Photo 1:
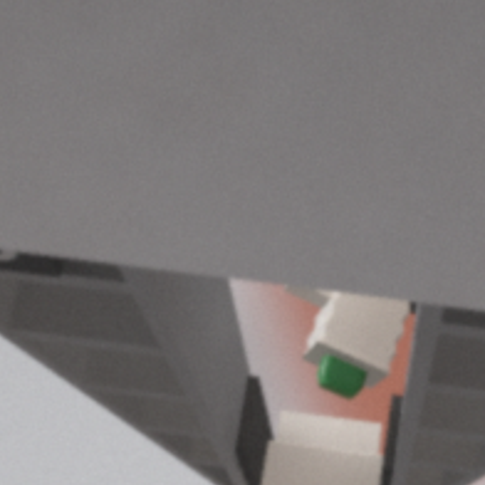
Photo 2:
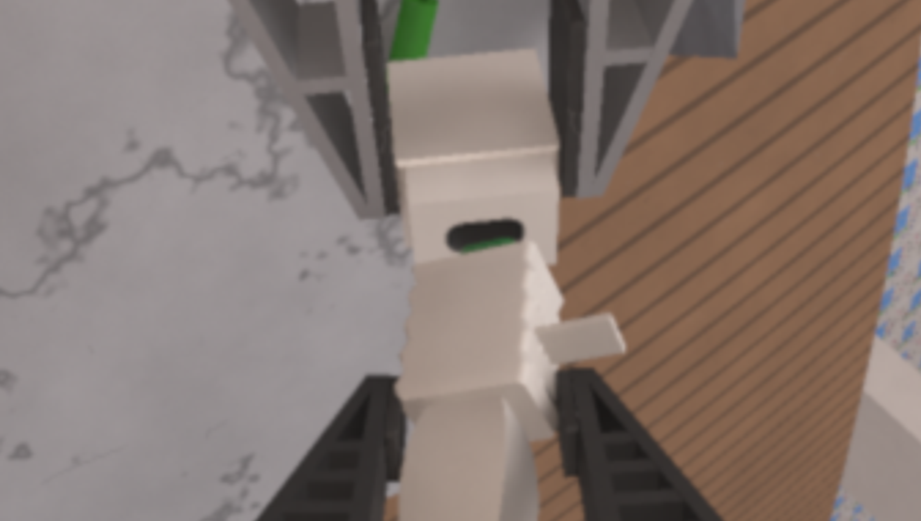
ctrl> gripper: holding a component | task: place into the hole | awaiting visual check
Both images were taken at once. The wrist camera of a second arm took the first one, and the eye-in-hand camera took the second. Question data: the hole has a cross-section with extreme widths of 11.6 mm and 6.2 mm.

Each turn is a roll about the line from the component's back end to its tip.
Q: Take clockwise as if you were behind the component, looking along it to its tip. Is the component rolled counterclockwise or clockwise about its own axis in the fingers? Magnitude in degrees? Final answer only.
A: Counterclockwise, 20°
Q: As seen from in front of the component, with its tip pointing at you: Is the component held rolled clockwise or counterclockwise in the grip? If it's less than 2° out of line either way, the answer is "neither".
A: Clockwise
